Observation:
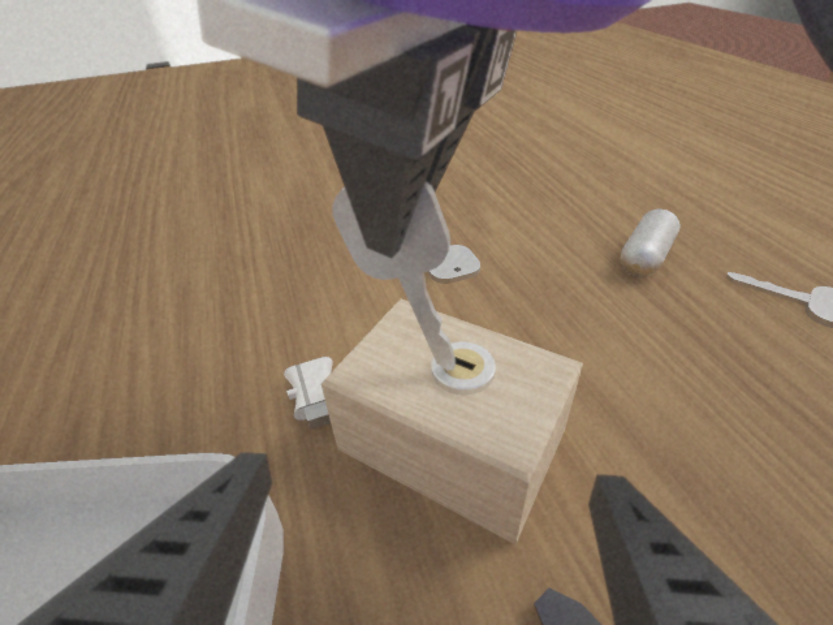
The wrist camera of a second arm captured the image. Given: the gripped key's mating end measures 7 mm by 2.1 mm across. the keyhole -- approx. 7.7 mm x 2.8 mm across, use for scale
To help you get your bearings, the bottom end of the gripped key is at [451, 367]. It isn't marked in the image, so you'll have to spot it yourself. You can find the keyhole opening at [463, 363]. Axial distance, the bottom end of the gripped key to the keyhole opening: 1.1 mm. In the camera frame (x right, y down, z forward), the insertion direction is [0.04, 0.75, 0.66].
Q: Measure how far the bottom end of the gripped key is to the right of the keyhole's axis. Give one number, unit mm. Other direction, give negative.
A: -3.6
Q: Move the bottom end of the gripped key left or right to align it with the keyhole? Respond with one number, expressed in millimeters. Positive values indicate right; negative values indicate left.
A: +3.6
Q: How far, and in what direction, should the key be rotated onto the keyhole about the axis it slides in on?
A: 18 degrees clockwise
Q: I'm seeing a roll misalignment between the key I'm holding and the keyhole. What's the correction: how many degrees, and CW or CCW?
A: 18° CW
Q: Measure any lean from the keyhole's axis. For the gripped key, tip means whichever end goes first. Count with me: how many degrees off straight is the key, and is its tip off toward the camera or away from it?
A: 9 degrees, toward the camera.
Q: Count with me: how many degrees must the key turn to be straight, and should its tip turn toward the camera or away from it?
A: 9 degrees, away from the camera.
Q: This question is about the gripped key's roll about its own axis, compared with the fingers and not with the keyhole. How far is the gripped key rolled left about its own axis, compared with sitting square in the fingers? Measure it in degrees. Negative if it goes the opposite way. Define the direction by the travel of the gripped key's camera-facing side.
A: -11
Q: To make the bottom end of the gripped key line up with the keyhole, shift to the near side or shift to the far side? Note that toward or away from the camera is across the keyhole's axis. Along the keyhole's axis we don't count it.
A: Far side
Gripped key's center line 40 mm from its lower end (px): [402, 253]
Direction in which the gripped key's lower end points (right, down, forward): [0.36, 0.80, 0.48]
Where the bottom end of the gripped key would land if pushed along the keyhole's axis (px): [451, 370]
